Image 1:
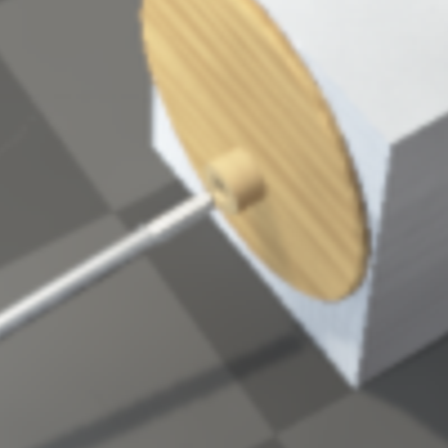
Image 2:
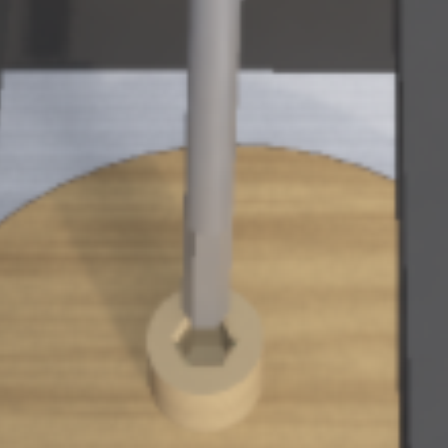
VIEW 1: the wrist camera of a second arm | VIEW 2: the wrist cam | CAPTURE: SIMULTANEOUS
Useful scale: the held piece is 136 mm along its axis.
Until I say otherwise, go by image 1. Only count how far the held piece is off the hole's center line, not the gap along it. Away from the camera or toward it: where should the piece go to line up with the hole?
Toward it
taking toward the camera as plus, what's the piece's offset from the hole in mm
-1.1 mm
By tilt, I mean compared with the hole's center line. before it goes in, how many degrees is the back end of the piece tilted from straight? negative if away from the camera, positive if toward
-8°
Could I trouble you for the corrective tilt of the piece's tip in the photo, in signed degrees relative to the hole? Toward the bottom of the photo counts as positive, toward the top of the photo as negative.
+2°
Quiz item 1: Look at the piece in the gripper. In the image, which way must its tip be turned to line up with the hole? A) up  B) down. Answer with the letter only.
B
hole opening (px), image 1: (220, 190)
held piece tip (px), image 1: (211, 199)
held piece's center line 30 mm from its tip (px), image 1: (31, 308)
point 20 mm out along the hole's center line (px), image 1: (101, 256)
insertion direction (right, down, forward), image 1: [0.84, -0.48, 0.26]
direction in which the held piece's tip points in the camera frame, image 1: [0.85, -0.51, 0.12]
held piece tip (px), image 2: (205, 311)
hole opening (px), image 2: (205, 338)
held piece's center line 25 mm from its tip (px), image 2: (213, 61)
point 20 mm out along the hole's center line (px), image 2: (196, 177)
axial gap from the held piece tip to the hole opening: 0.0015 m
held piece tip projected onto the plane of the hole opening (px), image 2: (206, 323)
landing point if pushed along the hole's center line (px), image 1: (220, 194)
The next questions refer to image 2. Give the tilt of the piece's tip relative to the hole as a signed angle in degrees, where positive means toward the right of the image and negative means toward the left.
-3°
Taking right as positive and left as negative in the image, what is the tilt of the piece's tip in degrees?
-3°
